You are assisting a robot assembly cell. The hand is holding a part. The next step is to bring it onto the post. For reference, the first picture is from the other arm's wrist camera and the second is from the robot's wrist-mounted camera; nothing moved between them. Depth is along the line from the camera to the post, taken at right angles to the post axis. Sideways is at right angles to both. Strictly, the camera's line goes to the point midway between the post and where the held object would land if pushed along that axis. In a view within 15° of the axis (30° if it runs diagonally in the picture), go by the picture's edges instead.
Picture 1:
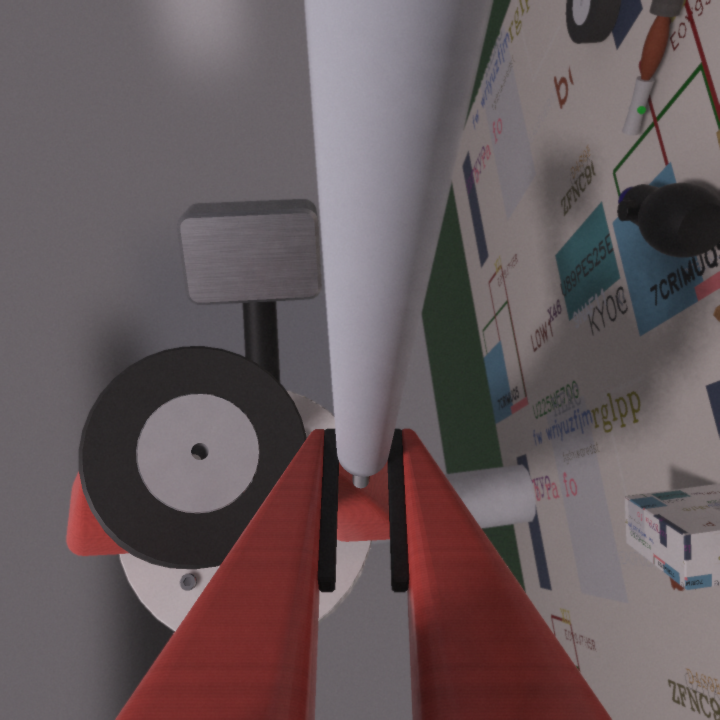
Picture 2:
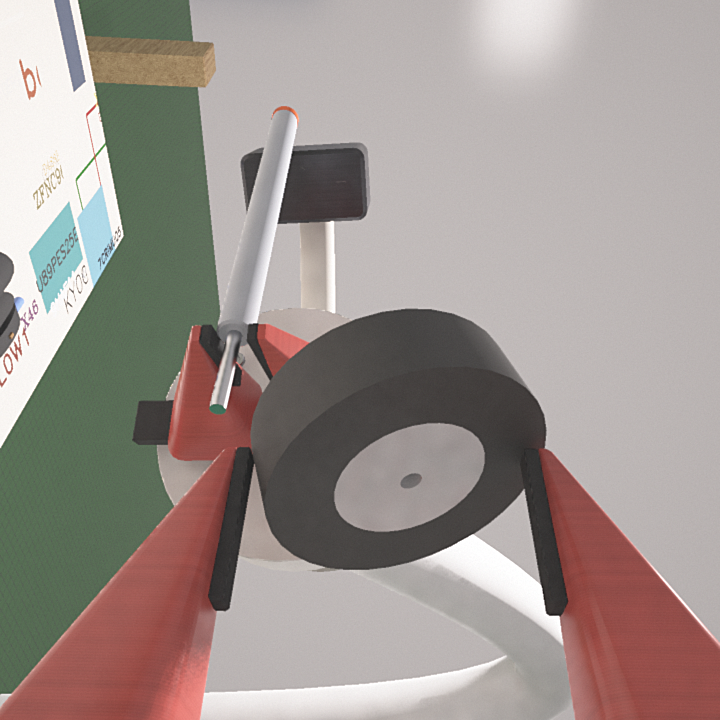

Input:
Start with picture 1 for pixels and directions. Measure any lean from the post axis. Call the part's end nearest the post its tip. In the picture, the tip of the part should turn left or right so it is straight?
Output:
left
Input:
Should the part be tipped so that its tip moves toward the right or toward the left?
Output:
Its tip should move toward the left.
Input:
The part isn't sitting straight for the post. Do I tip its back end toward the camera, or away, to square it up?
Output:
Toward
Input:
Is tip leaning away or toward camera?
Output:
toward
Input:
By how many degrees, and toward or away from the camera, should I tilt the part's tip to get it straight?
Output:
12 degrees, away from the camera.
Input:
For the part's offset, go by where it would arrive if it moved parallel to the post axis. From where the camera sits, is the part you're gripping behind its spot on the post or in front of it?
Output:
Behind
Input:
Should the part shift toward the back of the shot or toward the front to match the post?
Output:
Toward the front
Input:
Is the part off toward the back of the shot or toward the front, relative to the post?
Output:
Toward the back
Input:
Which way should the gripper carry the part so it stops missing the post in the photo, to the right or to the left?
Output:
It should carry it to the right.
